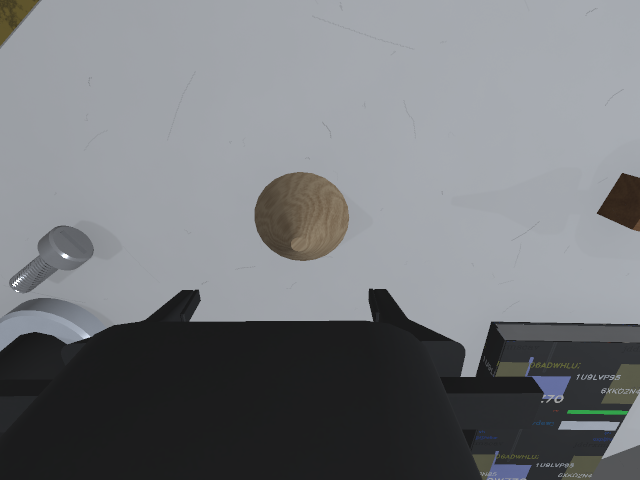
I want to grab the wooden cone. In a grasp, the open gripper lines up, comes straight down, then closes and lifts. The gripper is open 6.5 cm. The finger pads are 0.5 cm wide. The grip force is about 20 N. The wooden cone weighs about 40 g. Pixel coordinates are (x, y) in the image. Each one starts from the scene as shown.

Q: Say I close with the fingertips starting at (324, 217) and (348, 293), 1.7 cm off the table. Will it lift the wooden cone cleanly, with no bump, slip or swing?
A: No

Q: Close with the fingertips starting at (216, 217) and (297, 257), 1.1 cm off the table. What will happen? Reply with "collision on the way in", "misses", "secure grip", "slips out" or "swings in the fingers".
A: collision on the way in

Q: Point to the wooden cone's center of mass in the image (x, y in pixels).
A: (300, 225)
